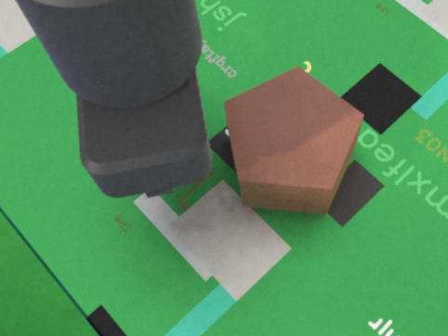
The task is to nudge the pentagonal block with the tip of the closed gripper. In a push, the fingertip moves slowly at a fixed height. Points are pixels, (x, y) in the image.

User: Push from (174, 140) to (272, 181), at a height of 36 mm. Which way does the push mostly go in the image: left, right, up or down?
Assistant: right

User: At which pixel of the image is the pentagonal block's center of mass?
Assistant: (290, 144)

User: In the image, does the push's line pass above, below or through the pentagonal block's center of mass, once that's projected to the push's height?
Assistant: Below it

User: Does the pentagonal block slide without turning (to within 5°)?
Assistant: No
